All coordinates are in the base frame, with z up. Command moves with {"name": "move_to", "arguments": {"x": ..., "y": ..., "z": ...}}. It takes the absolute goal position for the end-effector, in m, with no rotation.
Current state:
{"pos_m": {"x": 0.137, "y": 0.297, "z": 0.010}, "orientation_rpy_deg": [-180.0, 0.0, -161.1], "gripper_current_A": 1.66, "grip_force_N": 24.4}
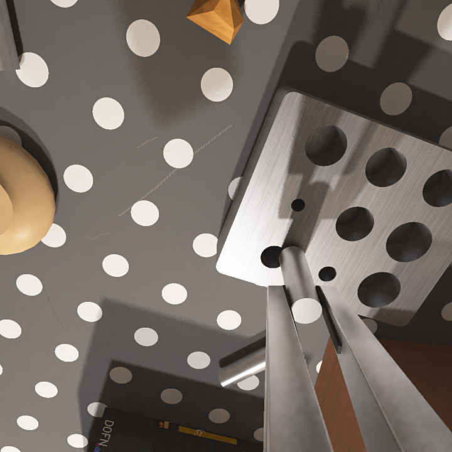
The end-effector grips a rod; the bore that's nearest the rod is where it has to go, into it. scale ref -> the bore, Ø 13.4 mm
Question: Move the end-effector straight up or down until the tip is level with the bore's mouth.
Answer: {"name": "move_to", "arguments": {"x": 0.137, "y": 0.297, "z": 0.008}}
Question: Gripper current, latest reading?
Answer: 1.66 A
